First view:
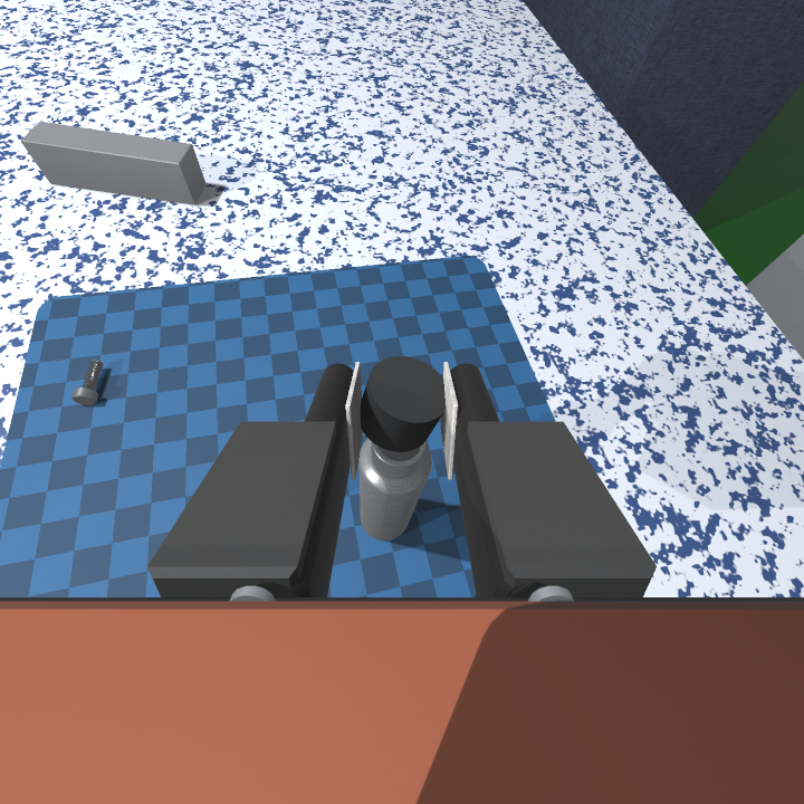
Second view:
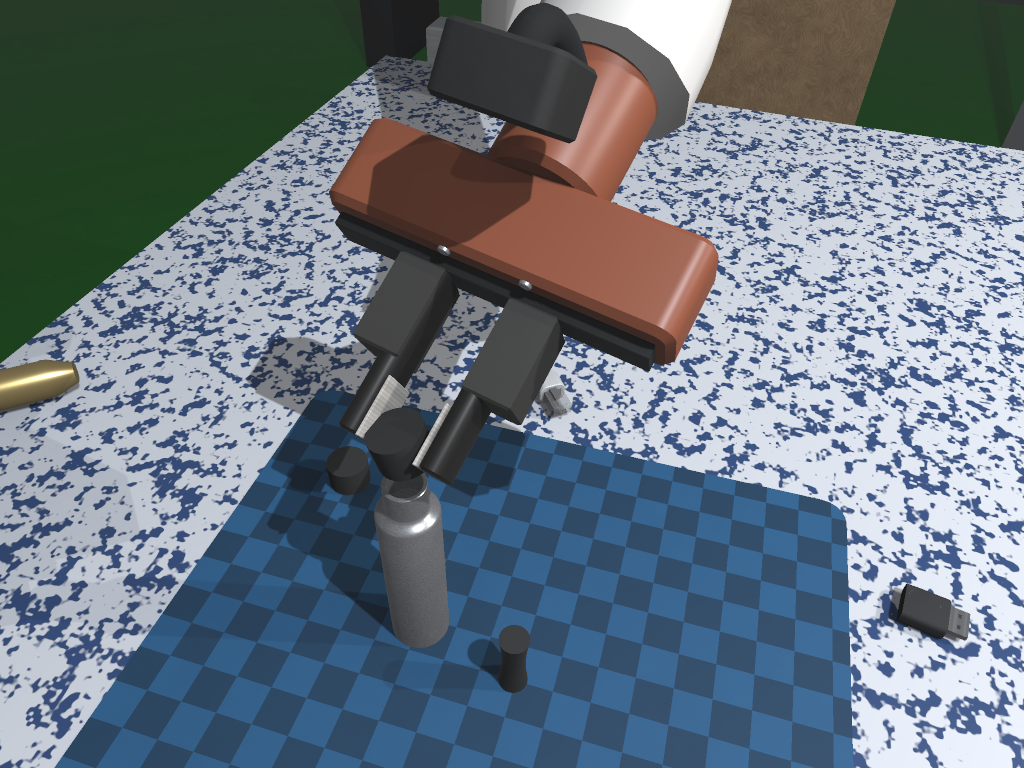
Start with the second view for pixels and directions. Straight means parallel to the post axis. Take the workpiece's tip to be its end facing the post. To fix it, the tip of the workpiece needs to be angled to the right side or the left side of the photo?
It needs to be angled to the left side.

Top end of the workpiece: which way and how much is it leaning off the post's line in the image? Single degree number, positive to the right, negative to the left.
-14°

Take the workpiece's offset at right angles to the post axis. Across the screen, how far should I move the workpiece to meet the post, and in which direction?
2.2 mm to the left

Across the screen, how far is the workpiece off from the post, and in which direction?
2.2 mm to the right

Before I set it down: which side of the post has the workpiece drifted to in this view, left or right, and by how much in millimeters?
Right, 2.2 millimeters

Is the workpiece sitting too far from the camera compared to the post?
No
